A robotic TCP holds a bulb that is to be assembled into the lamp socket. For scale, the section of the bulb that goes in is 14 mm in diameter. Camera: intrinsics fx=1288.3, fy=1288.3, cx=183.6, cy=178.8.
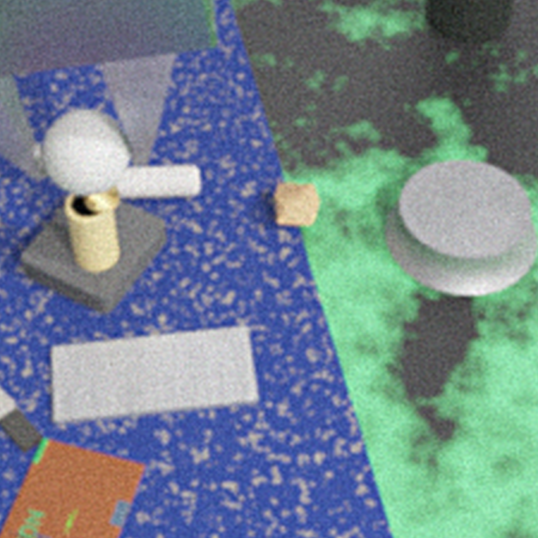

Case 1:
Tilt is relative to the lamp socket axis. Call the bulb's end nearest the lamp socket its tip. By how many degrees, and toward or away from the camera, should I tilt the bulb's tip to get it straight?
9 degrees, toward the camera.
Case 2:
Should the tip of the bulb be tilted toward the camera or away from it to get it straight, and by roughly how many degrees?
Toward the camera, 9°
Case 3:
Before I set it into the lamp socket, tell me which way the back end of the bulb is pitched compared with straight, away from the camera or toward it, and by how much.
Toward the camera by 9°
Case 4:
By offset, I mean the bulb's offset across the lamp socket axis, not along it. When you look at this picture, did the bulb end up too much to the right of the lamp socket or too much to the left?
right
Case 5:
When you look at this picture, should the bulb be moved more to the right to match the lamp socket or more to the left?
left
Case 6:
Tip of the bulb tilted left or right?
Right
